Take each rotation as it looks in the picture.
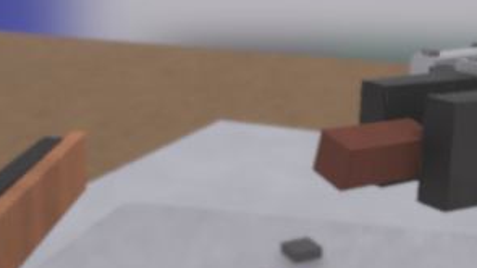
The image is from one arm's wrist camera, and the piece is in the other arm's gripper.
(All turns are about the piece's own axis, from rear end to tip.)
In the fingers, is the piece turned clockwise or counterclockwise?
Clockwise
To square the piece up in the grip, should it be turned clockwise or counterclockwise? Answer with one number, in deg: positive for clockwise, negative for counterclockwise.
-14
